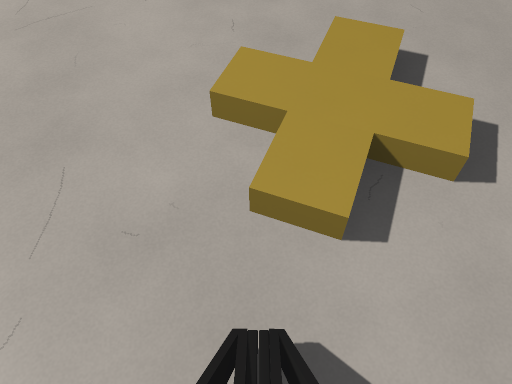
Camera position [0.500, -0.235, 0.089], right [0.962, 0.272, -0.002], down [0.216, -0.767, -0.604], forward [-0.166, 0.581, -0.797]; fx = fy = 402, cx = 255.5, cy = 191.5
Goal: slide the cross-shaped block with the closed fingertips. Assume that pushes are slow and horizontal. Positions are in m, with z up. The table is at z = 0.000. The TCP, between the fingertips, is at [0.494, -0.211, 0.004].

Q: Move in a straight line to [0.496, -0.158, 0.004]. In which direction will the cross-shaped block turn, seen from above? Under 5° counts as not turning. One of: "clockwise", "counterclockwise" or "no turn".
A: no turn
